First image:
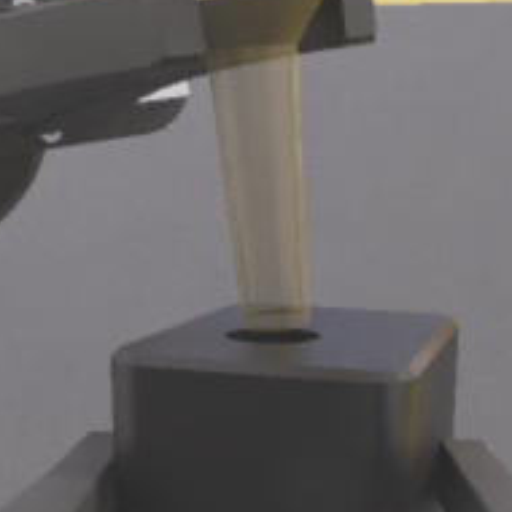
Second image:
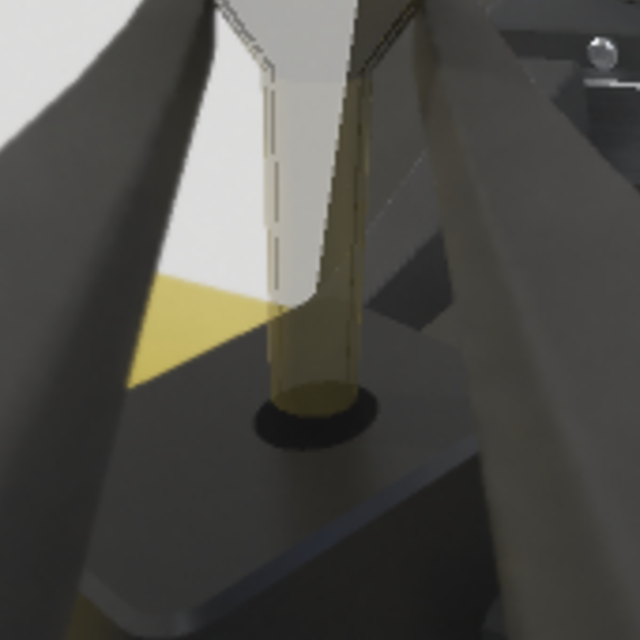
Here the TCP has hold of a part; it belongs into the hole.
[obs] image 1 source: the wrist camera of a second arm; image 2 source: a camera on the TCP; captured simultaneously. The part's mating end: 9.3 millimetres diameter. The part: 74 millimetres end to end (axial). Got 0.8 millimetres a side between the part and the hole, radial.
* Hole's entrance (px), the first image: [273, 335]
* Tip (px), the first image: [276, 322]
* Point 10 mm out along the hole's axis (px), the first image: [273, 245]
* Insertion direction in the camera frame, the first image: [-0.02, 0.97, 0.24]
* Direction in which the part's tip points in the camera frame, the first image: [0.07, 0.94, 0.34]
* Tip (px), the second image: [313, 395]
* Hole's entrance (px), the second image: [316, 414]
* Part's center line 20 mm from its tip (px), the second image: [316, 173]
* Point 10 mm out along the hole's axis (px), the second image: [301, 307]
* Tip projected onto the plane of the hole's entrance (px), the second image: [316, 410]
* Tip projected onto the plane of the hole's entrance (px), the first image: [275, 335]

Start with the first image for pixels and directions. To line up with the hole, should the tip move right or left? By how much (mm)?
0.3 mm left

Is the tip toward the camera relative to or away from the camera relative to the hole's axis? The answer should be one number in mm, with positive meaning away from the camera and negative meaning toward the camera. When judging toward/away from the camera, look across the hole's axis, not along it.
-0.5

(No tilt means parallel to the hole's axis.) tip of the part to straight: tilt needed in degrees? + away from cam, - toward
-6°

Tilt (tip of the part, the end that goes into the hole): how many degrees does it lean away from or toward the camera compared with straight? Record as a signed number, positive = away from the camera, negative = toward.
6°

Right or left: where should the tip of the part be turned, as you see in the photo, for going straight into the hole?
left

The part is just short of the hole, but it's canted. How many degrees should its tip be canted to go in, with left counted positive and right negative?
+5°
